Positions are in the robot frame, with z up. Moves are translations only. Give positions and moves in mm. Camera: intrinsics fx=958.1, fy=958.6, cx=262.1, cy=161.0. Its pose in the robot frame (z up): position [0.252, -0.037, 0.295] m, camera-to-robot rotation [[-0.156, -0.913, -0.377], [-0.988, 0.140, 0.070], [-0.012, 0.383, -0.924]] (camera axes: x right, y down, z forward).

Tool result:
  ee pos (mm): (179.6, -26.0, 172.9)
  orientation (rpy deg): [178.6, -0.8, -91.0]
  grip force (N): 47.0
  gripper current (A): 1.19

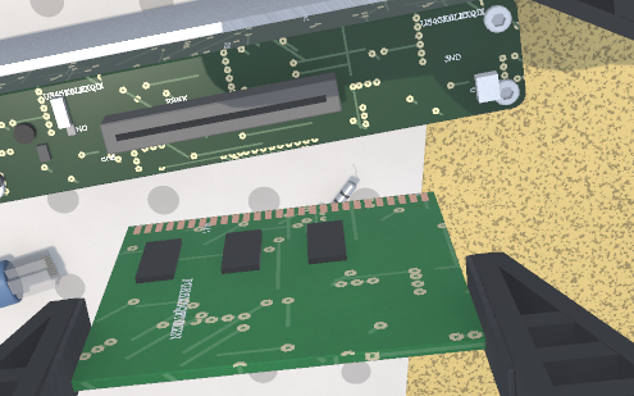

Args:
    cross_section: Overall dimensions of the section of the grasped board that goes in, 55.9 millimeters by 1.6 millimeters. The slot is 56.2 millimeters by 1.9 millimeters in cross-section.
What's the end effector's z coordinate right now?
172.9

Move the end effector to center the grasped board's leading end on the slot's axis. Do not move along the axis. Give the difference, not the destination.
(-7.4, 16.5, 0.0)

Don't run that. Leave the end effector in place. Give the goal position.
(179.6, -26.0, 172.9)

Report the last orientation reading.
[178.6, -0.8, -91.0]
